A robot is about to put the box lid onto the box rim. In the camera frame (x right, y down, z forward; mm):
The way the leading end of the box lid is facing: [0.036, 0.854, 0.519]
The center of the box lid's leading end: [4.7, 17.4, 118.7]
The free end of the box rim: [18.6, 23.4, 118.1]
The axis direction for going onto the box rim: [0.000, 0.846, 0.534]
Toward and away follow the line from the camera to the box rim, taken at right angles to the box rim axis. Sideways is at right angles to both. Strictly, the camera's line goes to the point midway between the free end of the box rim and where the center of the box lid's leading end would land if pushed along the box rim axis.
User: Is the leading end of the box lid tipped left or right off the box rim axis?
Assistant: right
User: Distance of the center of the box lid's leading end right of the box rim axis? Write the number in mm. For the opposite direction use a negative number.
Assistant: -14.3
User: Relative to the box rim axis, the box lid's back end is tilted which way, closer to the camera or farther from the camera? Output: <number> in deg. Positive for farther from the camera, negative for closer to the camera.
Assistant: 1
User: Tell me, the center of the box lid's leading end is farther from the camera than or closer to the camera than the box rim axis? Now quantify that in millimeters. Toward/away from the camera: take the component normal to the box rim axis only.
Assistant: 2.0 mm farther
